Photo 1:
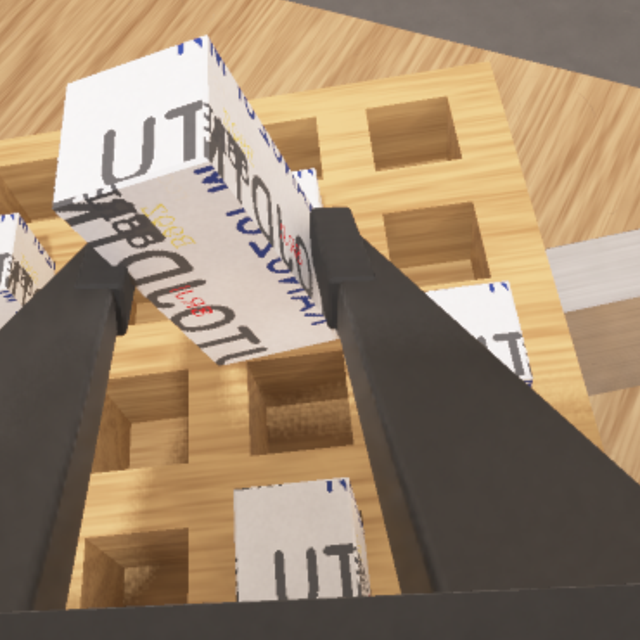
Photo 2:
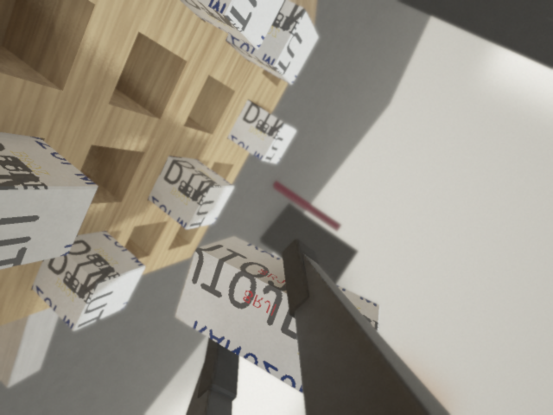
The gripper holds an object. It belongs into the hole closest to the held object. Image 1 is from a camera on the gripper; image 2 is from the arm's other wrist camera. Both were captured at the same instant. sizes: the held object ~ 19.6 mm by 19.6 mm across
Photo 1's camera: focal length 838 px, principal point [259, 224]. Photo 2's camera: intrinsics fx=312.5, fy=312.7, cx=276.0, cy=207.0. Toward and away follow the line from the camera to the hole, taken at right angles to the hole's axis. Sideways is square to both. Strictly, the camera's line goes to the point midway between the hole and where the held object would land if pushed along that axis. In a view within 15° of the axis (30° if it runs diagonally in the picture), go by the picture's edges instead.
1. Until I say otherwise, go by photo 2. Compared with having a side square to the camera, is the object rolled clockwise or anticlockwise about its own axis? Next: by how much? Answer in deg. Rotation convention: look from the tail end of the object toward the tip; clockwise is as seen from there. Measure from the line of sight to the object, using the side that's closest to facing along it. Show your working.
Across its tip, its midline runs from [196, 301] to [215, 242]
Square to the camera, that would run from [188, 303] to [222, 243]
So it's rolled about 28° anticlockwise
Final answer: 28° anticlockwise
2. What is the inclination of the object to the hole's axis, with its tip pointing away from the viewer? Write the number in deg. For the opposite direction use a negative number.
6
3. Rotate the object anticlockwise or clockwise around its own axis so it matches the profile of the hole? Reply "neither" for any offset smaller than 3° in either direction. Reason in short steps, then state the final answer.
Across its tip, its midline runs from [196, 301] to [215, 242]
Matched to the hole, that would run from [196, 301] to [215, 242]
So it's rolled about 0°
Final answer: neither
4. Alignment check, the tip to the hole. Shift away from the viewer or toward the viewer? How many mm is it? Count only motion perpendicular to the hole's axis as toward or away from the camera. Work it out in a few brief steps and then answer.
Photo 2: tip at [205, 272], hole at [108, 176]
Photo 1: tip at [275, 297], hole at [297, 401]
Let g be the gap along the axis, d the offset away from photo 2's camera, and s the offset downward in photo 2
s ≈ 3.6 mm
In photo 2 it looks 34.9 mm out along the axis: 0.77 g + 0.64 d - 0.01 s = 34.9
In photo 1 it looks 2.2 mm across the axis (right is positive): 0.71 d + 0.71 s = 2.2
Solving: g = 45.8 mm, d = -0.5 mm
Final answer: 0.5 mm away
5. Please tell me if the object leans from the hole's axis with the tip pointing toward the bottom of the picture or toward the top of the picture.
down
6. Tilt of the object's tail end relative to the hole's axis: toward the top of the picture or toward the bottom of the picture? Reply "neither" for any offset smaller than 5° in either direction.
up
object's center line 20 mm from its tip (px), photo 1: [223, 232]
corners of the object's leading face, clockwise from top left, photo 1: [220, 262], [326, 234], [337, 337], [223, 364]
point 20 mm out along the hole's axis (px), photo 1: [282, 358]
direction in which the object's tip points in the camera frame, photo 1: [0.38, 0.52, 0.76]
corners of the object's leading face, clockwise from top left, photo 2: [195, 248], [231, 237], [213, 291], [175, 314]
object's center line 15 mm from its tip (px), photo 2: [251, 296]
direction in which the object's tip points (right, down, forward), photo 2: [-0.88, -0.37, 0.29]
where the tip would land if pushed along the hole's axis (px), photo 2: [98, 184]
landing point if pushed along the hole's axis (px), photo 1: [312, 410]
